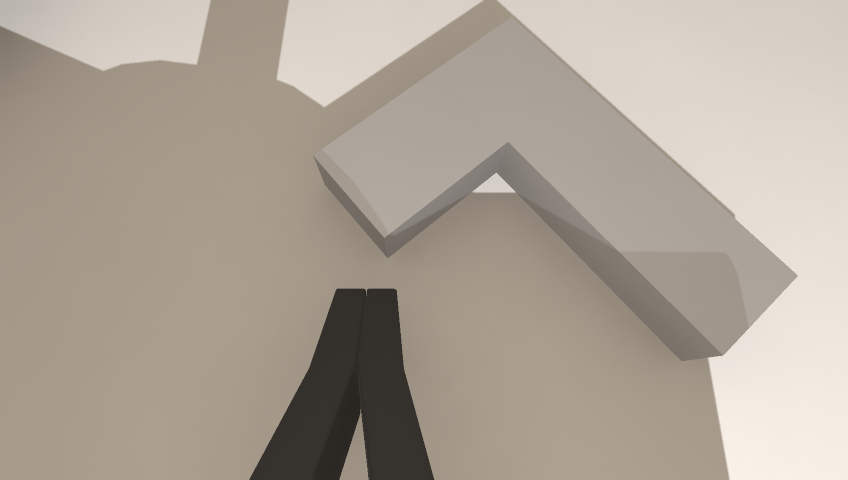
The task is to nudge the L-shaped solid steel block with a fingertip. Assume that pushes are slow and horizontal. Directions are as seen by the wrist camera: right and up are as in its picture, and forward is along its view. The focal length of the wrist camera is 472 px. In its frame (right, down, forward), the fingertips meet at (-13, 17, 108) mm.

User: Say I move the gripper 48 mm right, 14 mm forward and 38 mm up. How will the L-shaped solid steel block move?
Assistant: It slides along with almost no turn.

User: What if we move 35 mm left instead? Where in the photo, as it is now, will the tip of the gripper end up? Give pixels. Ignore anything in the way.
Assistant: (213, 313)

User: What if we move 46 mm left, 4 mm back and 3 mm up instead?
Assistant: (157, 305)
